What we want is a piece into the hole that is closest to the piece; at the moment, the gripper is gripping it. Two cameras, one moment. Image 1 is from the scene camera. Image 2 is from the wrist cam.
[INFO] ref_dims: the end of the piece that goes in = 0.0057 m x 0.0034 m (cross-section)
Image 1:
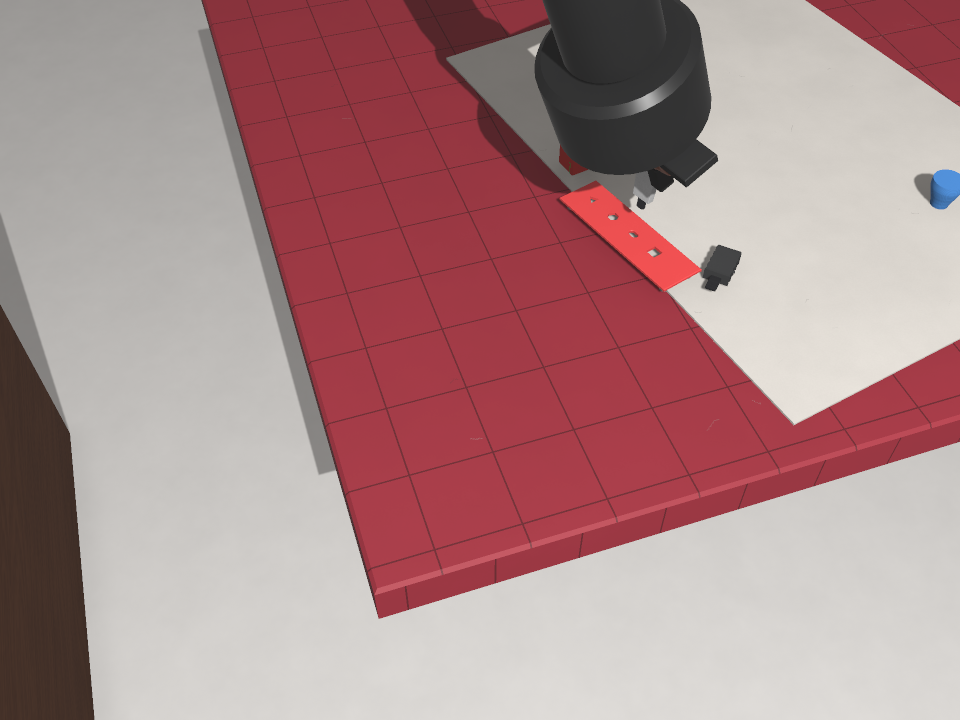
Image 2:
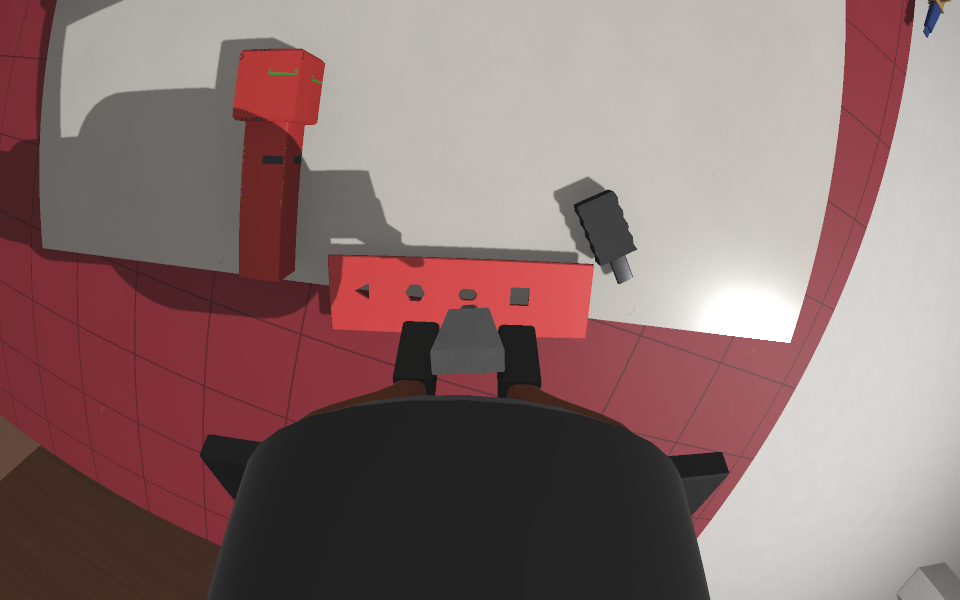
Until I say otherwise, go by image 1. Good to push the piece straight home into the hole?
No. Tilt the piece's tail end 3° left and 3° to the near side, pivoting on its tip. Twist it 5° clockwise, as seen from its tail end. Shift the piece 2 mm left and 1 mm to the near side. Then slide it straight in.
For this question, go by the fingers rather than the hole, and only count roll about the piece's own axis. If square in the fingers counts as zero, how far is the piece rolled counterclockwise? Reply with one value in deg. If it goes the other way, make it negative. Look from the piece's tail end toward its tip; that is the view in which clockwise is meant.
5
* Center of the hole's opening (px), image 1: [633, 233]
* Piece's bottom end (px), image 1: [640, 206]
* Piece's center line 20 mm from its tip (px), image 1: [647, 179]
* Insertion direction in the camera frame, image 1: [0.00, 0.64, 0.77]
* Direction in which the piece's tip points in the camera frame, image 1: [-0.06, 0.67, 0.74]
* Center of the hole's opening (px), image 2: [467, 294]
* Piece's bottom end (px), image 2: [469, 309]
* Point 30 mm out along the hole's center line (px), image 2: [465, 324]
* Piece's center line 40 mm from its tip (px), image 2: [467, 352]
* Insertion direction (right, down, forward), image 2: [-0.01, -0.31, 0.95]
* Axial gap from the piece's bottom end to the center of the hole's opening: 21 mm
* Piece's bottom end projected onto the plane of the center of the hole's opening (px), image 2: [469, 290]
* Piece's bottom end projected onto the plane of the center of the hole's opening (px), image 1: [636, 233]
